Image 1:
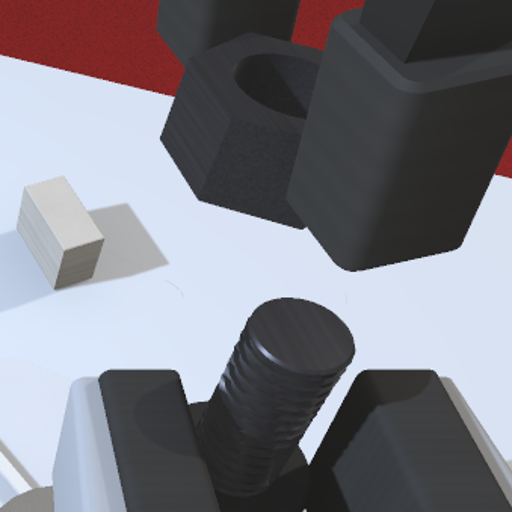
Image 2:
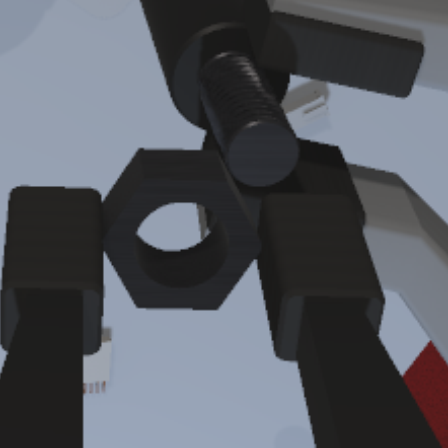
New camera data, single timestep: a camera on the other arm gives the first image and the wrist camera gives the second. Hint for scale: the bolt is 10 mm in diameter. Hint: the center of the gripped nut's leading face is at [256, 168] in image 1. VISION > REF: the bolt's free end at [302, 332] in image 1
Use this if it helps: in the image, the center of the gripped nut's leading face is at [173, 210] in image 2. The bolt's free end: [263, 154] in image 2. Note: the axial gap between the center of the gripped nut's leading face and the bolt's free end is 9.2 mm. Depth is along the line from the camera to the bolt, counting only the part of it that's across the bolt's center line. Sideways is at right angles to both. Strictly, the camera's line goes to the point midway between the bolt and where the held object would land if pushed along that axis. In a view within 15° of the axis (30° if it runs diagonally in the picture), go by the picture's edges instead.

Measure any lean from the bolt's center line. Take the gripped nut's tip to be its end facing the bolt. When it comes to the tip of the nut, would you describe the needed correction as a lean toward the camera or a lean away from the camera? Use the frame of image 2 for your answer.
Toward
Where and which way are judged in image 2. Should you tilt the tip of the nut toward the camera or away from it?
toward
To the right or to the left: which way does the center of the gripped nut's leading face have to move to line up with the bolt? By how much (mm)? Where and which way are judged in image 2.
13 mm right
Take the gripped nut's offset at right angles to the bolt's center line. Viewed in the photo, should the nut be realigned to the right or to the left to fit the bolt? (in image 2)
Right
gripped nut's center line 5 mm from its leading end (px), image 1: [278, 121]
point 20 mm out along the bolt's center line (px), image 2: [303, 245]
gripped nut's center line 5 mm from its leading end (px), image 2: [178, 230]
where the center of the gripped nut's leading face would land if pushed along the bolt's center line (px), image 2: [163, 170]
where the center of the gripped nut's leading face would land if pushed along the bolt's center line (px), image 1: [225, 242]
